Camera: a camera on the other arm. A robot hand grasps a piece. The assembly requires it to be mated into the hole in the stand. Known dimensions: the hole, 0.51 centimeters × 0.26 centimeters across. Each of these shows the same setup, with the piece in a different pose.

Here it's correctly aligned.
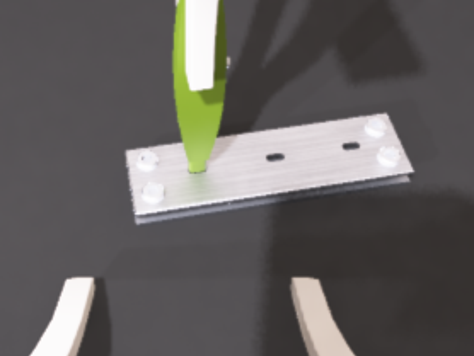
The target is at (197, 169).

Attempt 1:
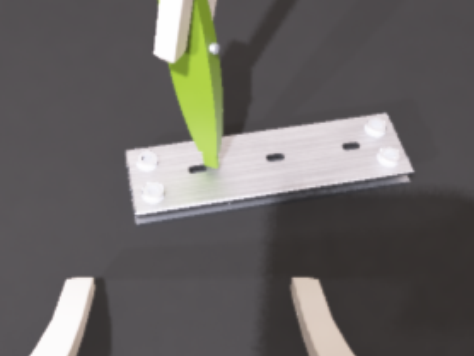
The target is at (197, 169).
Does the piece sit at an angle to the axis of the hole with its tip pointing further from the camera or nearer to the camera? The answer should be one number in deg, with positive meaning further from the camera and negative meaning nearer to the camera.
-9

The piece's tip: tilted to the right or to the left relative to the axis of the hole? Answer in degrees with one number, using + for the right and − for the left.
9

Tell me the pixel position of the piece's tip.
(211, 164)

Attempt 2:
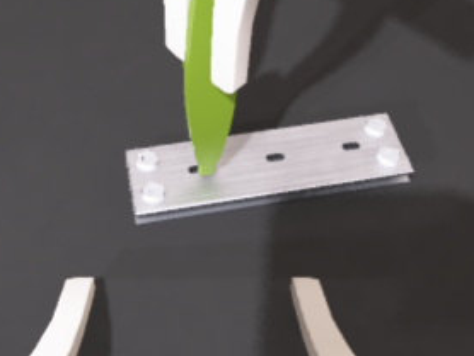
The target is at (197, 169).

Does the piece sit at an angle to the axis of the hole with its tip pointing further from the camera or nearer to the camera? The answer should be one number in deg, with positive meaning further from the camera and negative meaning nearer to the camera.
0

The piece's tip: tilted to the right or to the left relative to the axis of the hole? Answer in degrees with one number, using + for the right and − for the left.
0

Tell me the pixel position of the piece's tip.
(206, 172)

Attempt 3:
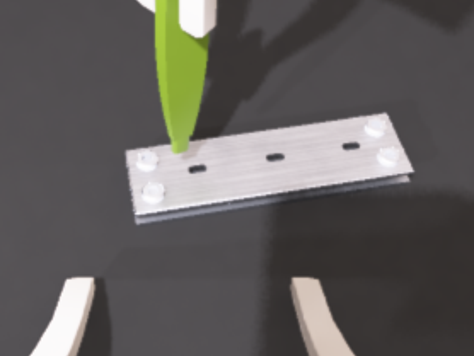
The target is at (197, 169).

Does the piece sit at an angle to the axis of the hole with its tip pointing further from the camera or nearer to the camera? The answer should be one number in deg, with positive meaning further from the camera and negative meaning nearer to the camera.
-10

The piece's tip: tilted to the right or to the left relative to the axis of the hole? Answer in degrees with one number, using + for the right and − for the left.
-1

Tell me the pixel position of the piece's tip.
(180, 150)

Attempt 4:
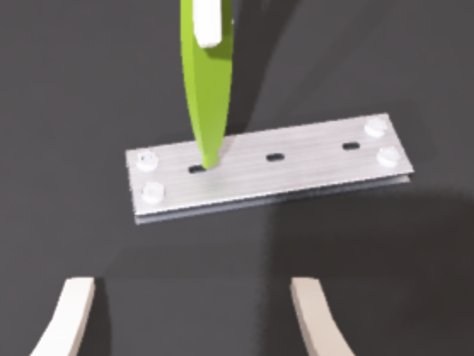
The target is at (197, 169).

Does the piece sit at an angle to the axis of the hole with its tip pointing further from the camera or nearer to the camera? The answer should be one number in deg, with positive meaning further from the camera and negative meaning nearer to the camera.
-16

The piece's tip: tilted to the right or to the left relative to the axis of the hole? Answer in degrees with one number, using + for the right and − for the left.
3

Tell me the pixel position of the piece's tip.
(210, 164)

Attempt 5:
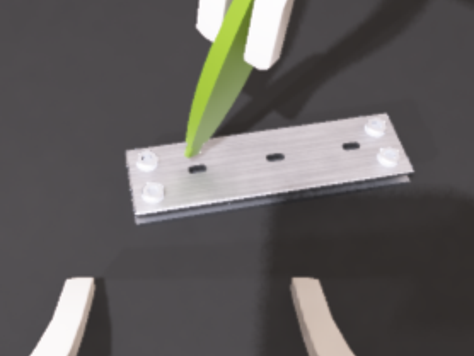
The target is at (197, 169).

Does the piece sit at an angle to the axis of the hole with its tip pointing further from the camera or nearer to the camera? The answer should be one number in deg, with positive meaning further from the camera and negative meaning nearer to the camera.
-2

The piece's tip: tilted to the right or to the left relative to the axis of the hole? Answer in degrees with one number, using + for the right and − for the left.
-15

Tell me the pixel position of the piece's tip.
(191, 153)

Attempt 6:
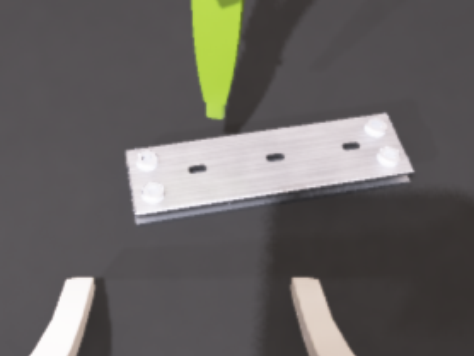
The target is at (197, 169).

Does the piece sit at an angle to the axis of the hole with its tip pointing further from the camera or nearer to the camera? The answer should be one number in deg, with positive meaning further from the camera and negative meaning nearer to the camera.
-10

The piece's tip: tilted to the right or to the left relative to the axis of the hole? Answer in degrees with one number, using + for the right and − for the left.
1

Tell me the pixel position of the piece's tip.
(215, 115)

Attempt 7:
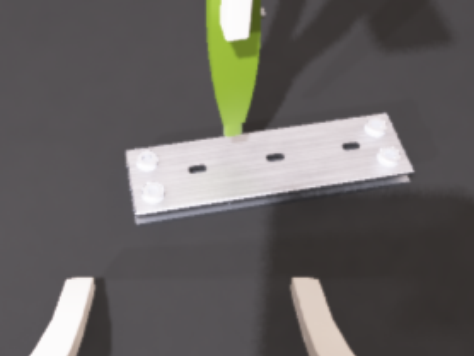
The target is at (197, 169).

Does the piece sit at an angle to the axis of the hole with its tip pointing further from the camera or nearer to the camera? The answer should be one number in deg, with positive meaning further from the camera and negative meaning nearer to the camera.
-1

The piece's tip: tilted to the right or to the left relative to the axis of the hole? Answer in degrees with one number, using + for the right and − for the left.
3

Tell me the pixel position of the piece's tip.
(232, 133)
